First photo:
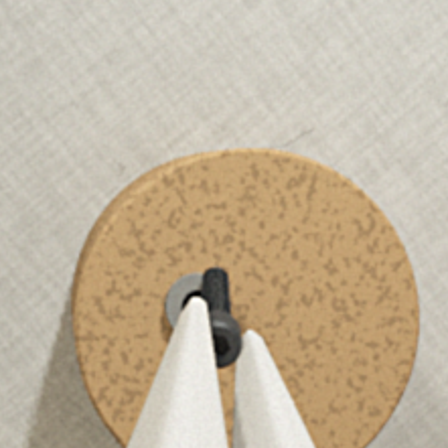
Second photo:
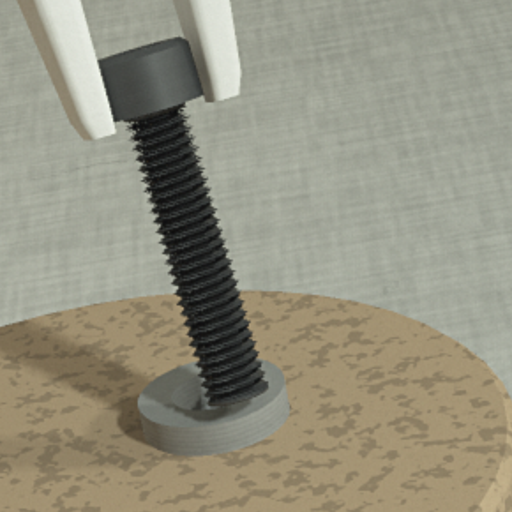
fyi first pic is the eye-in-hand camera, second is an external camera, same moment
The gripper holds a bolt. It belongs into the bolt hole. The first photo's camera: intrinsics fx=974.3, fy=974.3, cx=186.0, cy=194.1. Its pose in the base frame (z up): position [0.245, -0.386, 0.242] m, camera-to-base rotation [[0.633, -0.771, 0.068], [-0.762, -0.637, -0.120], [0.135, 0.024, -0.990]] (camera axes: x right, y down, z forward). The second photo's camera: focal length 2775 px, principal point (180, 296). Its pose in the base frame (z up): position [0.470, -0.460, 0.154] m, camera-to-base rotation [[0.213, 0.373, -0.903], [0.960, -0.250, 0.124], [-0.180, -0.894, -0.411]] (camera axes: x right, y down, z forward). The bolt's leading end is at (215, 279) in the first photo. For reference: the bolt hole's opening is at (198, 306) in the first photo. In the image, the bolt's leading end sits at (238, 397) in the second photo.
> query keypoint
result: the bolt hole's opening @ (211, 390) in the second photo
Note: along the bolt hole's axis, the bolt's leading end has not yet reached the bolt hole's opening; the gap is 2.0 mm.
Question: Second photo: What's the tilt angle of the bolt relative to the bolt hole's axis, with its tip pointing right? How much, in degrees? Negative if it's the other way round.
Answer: +5.2
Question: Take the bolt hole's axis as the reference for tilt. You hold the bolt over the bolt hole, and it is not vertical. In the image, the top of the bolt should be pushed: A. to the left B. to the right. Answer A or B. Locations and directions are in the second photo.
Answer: B
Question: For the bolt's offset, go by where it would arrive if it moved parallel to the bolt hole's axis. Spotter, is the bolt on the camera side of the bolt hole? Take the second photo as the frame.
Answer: Yes
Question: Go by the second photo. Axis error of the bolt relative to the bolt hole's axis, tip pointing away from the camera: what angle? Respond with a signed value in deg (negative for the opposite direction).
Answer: -17.0
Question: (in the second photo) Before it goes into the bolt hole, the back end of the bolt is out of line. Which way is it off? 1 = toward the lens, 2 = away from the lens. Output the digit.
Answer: 2
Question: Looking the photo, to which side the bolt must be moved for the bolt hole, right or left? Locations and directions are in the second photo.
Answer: Left
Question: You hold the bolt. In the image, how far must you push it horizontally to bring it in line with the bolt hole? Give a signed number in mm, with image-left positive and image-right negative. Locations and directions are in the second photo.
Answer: +2.3 mm
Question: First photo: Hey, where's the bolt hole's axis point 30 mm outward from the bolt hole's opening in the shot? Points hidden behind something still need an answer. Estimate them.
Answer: (223, 330)
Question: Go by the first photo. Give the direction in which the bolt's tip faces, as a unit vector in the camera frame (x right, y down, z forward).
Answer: [0.03, -0.29, 0.96]
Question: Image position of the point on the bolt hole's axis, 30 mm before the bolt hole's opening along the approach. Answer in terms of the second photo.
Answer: (151, 90)
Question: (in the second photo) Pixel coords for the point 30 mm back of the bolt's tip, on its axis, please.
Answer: (144, 76)
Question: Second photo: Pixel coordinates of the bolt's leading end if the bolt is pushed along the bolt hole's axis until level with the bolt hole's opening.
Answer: (242, 416)
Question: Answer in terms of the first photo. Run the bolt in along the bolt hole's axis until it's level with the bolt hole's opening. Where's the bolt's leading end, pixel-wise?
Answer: (213, 278)
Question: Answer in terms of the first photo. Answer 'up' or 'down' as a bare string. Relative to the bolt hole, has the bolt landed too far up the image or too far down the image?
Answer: up
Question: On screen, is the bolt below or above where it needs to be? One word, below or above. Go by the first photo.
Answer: above
